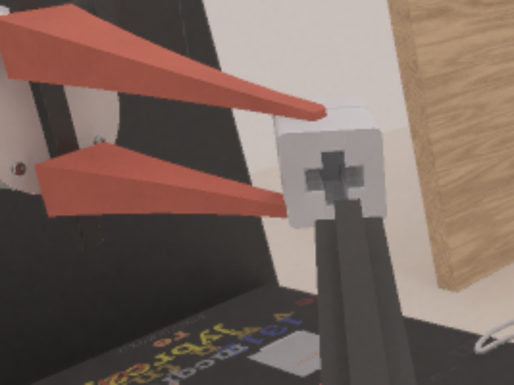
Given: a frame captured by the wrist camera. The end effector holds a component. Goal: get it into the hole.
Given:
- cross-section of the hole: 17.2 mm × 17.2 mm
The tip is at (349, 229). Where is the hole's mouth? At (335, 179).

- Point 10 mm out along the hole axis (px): (339, 190)
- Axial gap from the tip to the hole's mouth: 48.4 mm
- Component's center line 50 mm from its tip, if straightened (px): (382, 326)
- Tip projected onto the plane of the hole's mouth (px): (327, 166)
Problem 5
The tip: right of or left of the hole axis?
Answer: Left
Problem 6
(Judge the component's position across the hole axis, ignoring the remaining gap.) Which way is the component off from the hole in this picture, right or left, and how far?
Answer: Left, 0.9 mm
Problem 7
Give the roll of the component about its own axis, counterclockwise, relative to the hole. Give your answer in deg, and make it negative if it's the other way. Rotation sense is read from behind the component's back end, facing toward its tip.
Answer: 0.0
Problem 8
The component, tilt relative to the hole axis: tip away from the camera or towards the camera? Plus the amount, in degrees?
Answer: Towards, 0.9°
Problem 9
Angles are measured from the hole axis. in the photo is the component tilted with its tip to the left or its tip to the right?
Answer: right
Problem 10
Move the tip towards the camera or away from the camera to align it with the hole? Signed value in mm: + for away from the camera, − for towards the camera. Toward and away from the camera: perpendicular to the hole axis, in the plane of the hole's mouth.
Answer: +4.5
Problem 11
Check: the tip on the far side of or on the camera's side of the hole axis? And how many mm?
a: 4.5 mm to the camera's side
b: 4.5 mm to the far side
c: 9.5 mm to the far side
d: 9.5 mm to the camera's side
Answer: a
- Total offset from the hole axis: 4.6 mm
